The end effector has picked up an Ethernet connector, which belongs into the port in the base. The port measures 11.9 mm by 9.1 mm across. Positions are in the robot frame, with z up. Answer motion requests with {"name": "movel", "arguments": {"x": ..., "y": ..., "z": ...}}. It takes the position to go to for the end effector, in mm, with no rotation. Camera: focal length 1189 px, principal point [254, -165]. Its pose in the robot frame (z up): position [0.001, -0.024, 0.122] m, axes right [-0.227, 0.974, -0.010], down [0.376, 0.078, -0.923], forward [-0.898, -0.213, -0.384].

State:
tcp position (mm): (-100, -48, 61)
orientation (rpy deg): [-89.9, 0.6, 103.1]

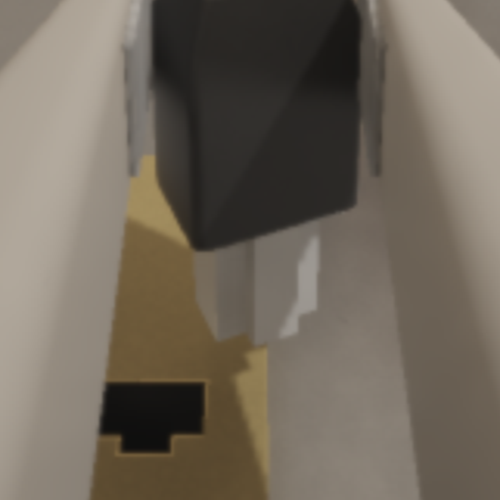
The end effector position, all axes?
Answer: (-100, -48, 61)
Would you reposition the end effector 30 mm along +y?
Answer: {"name": "movel", "arguments": {"x": -100, "y": -18, "z": 61}}
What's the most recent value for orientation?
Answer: [-89.9, 0.6, 103.1]
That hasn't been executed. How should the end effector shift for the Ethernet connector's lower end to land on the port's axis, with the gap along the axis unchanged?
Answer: {"name": "movel", "arguments": {"x": -91, "y": -58, "z": 61}}
